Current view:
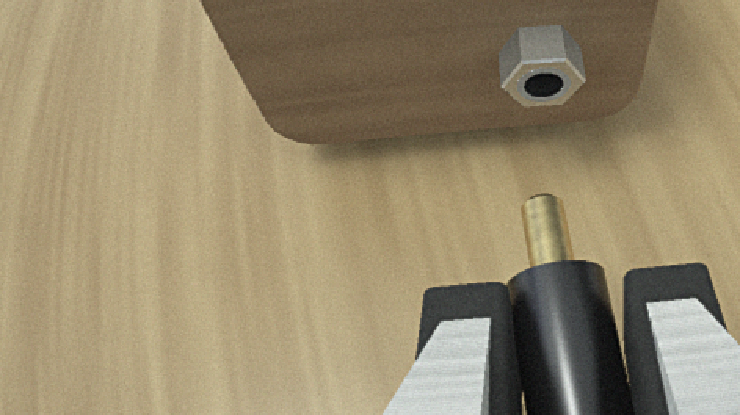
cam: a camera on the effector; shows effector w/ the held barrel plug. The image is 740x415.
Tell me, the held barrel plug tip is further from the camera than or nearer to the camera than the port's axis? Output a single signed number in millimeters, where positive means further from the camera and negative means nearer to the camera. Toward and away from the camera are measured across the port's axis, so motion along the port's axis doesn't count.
-5.7

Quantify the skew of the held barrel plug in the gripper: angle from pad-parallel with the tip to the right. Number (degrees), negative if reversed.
-5

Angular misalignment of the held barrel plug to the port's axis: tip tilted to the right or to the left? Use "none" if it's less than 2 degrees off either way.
left

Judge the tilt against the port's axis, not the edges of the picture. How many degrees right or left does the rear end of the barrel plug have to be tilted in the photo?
4° left.
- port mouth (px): (543, 85)
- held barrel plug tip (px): (541, 201)
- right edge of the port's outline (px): (563, 83)
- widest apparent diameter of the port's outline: 40 px
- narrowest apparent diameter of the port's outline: 25 px
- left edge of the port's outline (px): (524, 87)
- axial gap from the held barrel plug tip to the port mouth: 23.1 mm
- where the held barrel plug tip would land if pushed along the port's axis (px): (526, 62)
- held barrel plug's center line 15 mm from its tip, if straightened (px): (553, 313)
